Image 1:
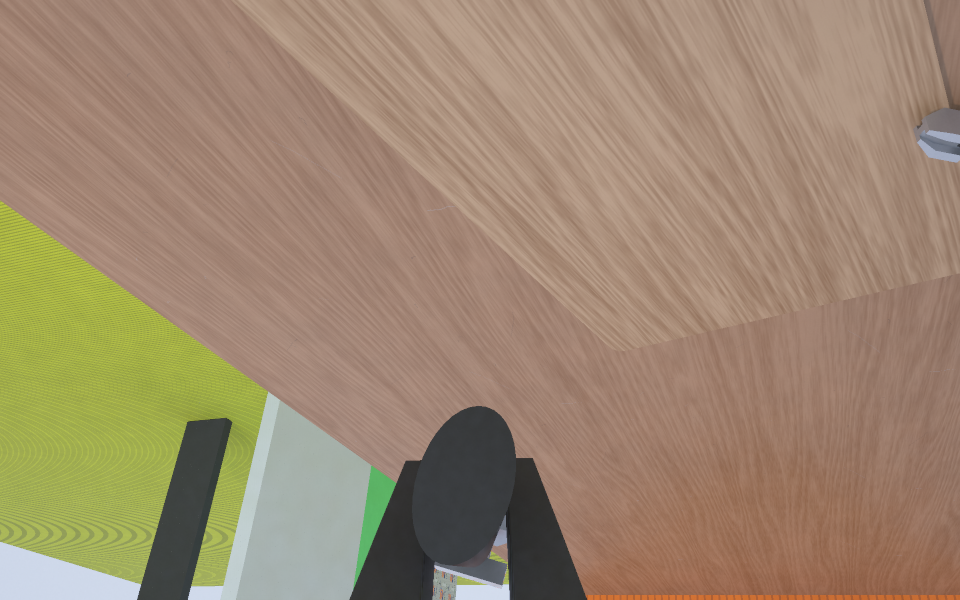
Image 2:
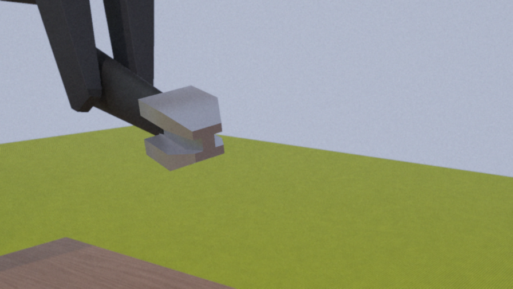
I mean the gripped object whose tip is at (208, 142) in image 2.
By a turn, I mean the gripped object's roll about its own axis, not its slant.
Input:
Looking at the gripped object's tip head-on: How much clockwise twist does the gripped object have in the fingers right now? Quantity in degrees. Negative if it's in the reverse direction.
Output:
-17
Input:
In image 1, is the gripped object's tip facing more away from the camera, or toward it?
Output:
away
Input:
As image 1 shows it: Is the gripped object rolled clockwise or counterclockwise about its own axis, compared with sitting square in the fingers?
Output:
clockwise
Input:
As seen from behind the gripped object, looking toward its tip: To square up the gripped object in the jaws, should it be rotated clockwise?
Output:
no
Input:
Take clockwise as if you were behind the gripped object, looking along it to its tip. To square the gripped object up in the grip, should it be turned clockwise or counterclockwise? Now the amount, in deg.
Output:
17 degrees counterclockwise
